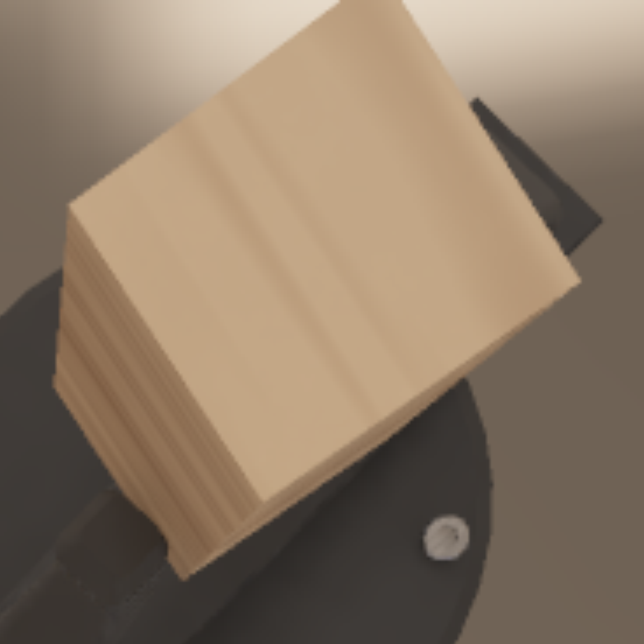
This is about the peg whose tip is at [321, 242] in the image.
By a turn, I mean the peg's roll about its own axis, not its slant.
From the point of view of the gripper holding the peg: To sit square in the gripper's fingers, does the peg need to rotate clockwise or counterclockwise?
Clockwise

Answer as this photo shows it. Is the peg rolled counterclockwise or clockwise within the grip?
Clockwise

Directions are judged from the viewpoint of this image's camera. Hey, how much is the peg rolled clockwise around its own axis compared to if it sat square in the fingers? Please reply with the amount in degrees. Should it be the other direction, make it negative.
12

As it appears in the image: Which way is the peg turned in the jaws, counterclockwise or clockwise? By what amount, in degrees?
Clockwise, 12°
